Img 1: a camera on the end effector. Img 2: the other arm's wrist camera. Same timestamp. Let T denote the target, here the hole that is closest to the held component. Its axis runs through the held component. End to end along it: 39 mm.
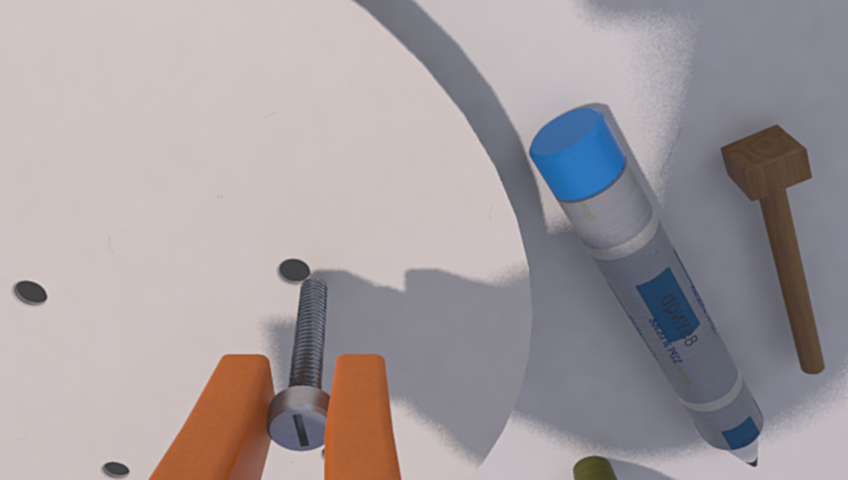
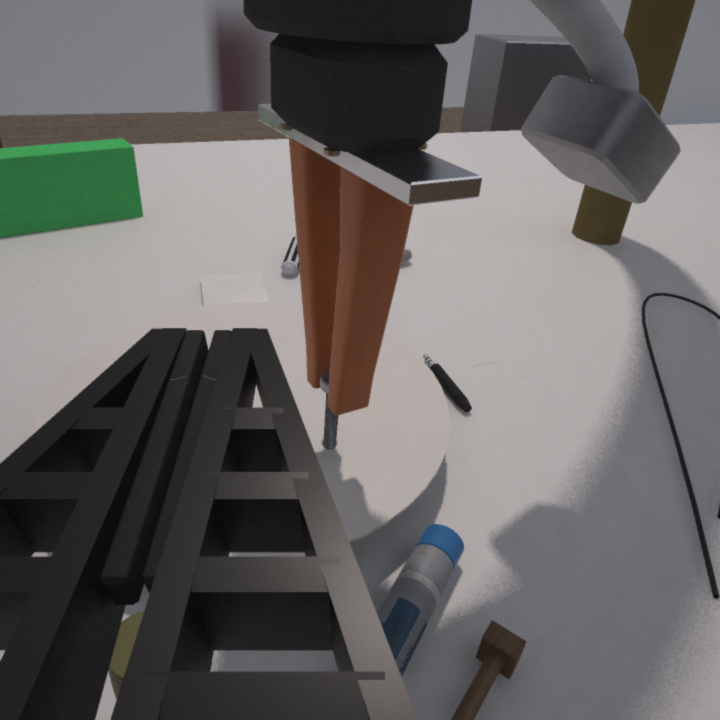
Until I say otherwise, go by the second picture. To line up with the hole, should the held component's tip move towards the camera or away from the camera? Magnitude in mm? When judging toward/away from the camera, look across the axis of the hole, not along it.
away, 4.9 mm

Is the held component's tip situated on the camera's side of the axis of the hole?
yes

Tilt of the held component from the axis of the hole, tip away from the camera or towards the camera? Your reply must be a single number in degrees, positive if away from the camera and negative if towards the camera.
3

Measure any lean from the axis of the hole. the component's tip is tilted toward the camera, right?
no
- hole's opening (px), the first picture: x=294, y=272
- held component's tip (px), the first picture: x=314, y=288
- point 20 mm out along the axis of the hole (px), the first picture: x=279, y=332
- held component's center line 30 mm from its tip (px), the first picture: x=304, y=389
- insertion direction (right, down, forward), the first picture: [-0.03, -0.53, 0.85]
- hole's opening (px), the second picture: x=329, y=442
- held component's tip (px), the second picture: x=329, y=445
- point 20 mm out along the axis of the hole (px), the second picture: x=331, y=408
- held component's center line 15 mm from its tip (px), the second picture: x=331, y=421
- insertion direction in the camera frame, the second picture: [-0.07, 0.82, 0.56]
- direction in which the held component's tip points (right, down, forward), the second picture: [-0.08, 0.79, 0.61]
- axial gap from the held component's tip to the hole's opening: 2.6 mm
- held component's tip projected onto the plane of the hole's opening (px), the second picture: x=329, y=450
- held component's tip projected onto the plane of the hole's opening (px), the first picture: x=315, y=281
